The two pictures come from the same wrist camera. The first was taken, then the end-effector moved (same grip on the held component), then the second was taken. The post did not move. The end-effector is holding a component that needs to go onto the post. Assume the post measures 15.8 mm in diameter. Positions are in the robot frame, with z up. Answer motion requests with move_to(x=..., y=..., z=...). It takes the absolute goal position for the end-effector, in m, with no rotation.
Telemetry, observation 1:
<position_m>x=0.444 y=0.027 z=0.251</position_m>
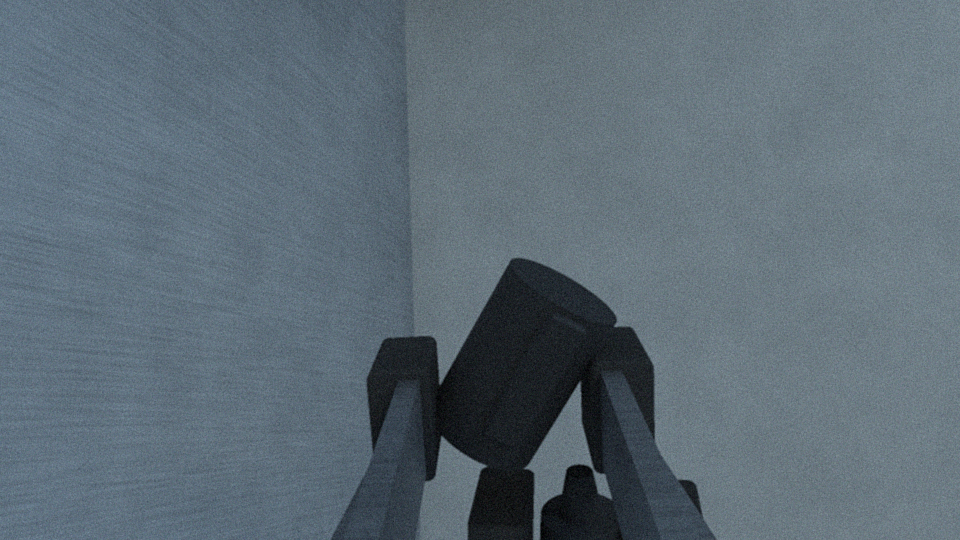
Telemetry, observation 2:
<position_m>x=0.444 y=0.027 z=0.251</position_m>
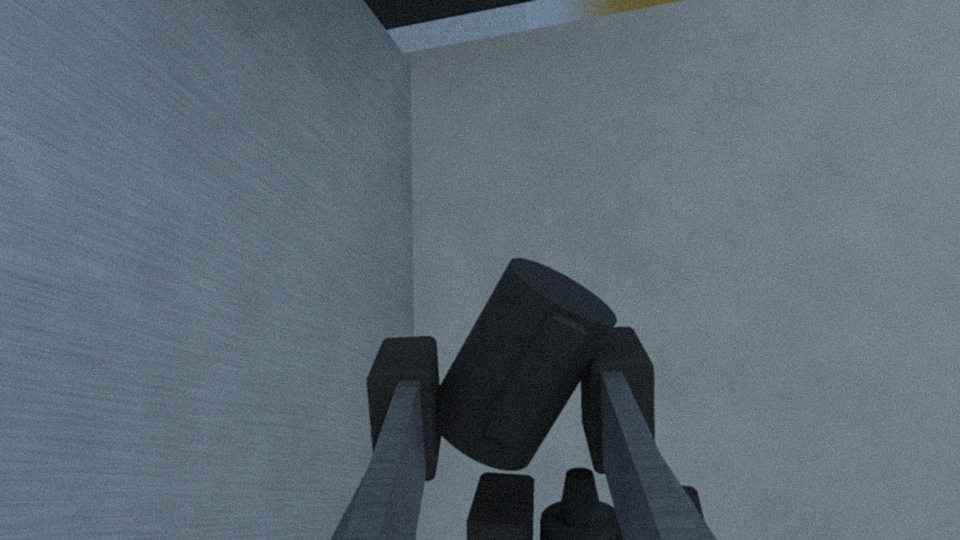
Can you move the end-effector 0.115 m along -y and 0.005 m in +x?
move_to(x=0.449, y=-0.088, z=0.251)
